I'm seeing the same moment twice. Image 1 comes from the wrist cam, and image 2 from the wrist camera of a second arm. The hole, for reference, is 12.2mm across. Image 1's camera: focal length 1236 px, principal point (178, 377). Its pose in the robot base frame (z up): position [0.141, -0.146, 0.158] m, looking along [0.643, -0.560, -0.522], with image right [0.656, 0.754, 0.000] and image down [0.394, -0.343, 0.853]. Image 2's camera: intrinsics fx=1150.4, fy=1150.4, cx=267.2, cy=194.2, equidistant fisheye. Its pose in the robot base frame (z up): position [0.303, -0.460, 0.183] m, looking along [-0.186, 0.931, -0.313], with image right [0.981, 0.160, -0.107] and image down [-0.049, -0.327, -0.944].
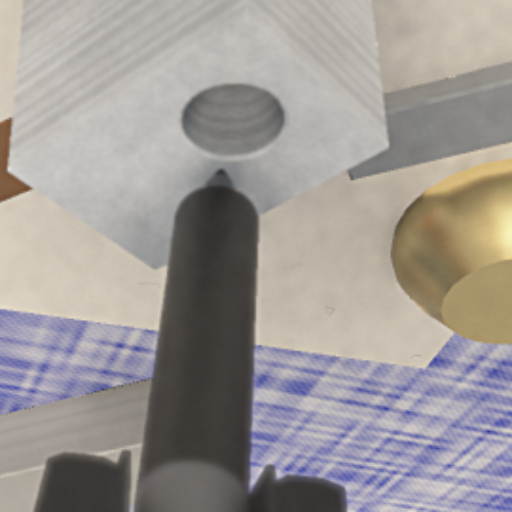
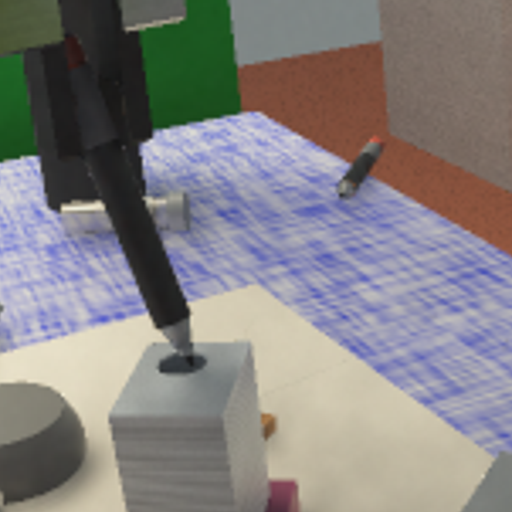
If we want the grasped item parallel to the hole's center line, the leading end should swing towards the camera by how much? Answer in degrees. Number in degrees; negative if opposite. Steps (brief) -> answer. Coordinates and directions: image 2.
If it were straight, the grasped item would be seen about 64° from end-on
It's seen about 79° from end-on
Its back end leans 79 - 64 = 15° farther from the camera, so its leading end points closer to the camera
Final answer: -15

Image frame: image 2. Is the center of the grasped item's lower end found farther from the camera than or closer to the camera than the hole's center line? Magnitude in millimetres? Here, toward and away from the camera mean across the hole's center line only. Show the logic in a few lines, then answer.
Image 2: leading end at (192, 366), hole at (182, 363)
Image 1: leading end at (221, 172), hole at (233, 123)
Let g be the gap along the axis, d the offset away from image 2's camera, and s the offset to the right in image 2
s ≈ 2.5 mm
In image 2 it looks -1.1 mm out along the axis: 0.9 g + 0.44 d = -1.1
In image 1 it looks 5.7 mm out along the axis: 0.73 g - 0.55 d + 0.4 s = 5.7
Solving: g = 1.8 mm, d = -6.2 mm
Final answer: closer, 6.2 mm

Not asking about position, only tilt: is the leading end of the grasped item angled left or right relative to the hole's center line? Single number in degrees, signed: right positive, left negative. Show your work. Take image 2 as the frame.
Leading end at (192, 366)
50 mm back along its center line: (113, 176)
If it were straight, that would be at (164, 171)
The difference has a component of 52.2 px left
At about 4.26 px/mm, that's 52.2 / 4.26 = 12.3 mm
Its back end leans asin(12.3 / 50) = 14° that way, so its leading end points right
Final answer: 14

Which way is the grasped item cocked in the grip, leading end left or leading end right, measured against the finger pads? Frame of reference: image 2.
right
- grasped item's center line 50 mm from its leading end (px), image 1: (197, 440)
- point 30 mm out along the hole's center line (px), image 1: (239, 335)
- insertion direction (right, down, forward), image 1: [0.00, -0.85, 0.52]
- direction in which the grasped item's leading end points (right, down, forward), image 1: [0.07, -0.61, 0.79]
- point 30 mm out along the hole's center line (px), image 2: (165, 251)
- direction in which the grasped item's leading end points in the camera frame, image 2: [0.37, 0.92, 0.07]
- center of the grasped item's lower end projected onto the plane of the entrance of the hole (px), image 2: (193, 372)
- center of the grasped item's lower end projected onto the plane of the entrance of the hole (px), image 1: (220, 161)

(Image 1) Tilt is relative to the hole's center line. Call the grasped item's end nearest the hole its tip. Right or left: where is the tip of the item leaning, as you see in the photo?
right

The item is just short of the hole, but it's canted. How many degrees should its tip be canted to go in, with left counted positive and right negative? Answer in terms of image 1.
+3°
